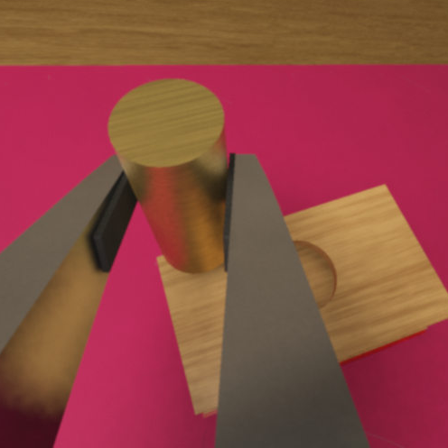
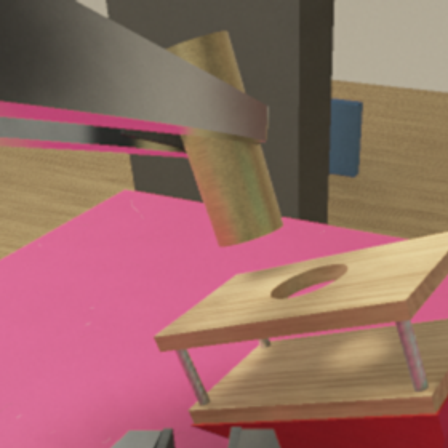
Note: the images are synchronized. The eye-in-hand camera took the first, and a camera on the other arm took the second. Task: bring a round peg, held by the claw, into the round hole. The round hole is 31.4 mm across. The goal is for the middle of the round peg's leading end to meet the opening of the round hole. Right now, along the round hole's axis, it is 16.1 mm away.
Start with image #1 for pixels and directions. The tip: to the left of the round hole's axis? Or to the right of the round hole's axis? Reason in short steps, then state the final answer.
Tip at (196, 238), round hole at (299, 275)
Gap along the axis ≈ 16.1 mm
Pushed straight in, it lands at (200, 252)
Its miss has a component of 98.2 px left
Scale that way ≈ 2.38 px/mm
Offset = 98.2 / 2.38 = 41.3 mm
So: Left

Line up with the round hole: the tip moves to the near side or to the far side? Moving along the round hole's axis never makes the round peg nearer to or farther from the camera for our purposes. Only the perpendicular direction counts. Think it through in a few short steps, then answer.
Image #1: tip at (196, 238), round hole at (299, 275)
Image #2: tip at (251, 235), round hole at (308, 280)
Let g be the gap along the axis, d the offset away from image #1's camera, and s the offset to the right in image #1
s ≈ -41.3 mm
In image #1 it looks -1.8 mm out along the axis: 0.3 g + 0.88 d + 0.37 s = -1.8
In image #2 it looks 25.4 mm out along the axis: 0.97 g + 0.15 d - 0.2 s = 25.4
Solving: g = 16.2 mm, d = 9.8 mm
So: Near side

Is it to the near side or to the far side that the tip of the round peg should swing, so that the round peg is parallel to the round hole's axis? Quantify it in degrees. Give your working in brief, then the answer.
If it were straight, the round peg would be seen about 22° from end-on
It's seen about 26° from end-on
Its tail end leans 26 - 22 = 4° to the far side, so its tip points to the near side
So: Far side, 4°
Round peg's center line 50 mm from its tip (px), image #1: (178, 166)
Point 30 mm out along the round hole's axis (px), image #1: (308, 251)
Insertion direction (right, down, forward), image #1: [0.01, 0.48, 0.88]
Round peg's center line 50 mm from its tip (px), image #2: (210, 104)
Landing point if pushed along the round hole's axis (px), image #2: (264, 271)
